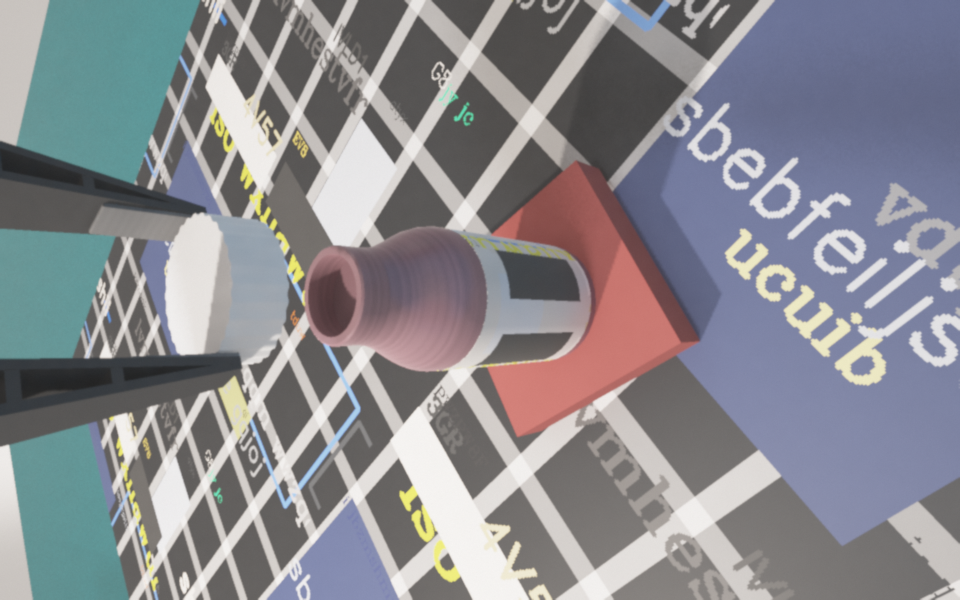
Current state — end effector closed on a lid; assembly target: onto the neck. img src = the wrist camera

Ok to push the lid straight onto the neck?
Yes. It's lined up and straight, so push it straight on.
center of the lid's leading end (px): (250, 291)
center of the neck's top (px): (331, 295)
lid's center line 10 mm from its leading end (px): (211, 290)
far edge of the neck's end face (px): (304, 294)
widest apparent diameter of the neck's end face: 97 px
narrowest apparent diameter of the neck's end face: 57 px
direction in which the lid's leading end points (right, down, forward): [0.66, 0.01, 0.75]
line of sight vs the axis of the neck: 56°
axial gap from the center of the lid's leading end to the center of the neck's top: 24.7 mm
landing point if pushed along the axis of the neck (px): (331, 294)
